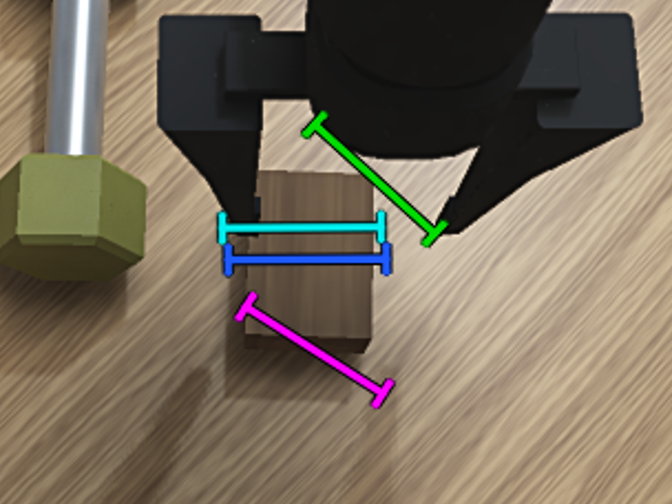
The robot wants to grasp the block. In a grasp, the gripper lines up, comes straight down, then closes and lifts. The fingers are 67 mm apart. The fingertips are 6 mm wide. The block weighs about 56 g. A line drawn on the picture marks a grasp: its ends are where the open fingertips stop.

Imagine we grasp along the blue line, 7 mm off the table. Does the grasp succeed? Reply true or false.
true
